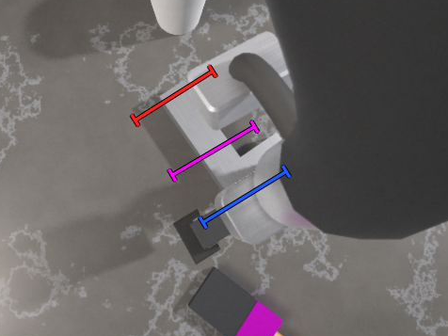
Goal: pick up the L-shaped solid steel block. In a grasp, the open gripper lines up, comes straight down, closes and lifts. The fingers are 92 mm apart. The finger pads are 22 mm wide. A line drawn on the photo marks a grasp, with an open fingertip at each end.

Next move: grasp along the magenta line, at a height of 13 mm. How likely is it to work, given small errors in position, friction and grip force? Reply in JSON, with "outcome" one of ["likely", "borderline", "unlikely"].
{"outcome": "likely"}
